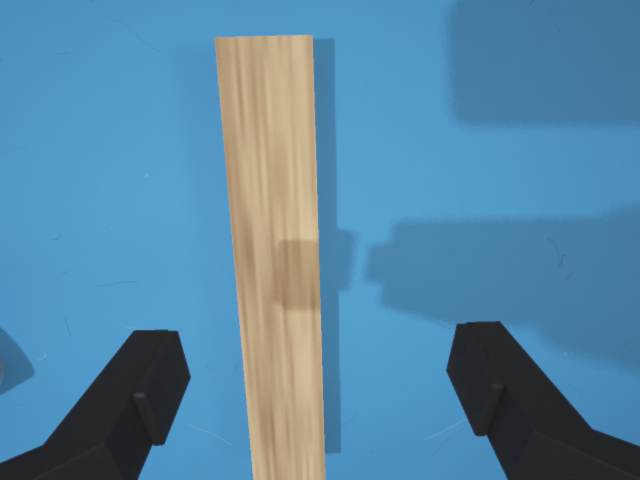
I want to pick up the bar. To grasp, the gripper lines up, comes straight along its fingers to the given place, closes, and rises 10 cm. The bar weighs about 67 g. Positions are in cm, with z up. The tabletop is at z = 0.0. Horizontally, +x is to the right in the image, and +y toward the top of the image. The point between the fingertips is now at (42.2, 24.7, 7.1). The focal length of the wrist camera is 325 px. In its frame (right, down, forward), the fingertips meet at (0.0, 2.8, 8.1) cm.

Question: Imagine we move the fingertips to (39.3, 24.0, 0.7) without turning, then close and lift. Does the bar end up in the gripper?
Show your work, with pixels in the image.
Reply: Open fingertips: (179, 288) and (327, 285)
Their height above the table: 0.7 cm
Way in: clear.
The fingers overlap it by 1.3 cm from their tips.
Width at the pads: 3.4 cm
Once gripped, the pads press on it head-on.
Weight: about 67 g
Center of mass: (280, 286)
The pads can hold that.
Answer: Yes.

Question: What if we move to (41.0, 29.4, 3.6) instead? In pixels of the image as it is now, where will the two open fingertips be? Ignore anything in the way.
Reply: (179, 162) and (383, 158)

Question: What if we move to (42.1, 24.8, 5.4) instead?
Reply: (203, 318) and (423, 313)
